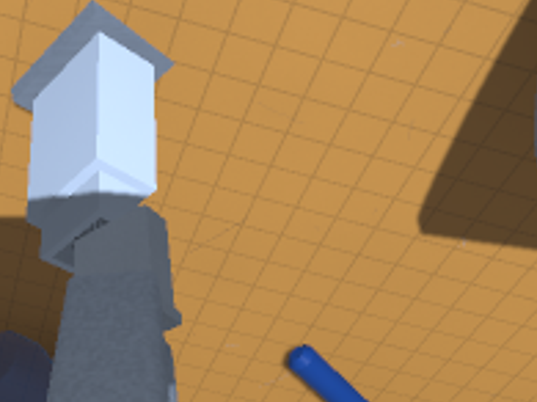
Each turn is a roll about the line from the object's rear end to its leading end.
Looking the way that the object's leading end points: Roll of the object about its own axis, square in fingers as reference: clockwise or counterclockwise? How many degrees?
Counterclockwise, 29°
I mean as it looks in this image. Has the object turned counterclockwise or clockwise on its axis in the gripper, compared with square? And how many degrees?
Counterclockwise, 29°
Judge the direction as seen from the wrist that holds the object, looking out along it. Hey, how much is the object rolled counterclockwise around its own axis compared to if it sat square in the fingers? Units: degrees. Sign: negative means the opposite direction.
29
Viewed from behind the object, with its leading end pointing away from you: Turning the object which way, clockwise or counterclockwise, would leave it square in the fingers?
Clockwise
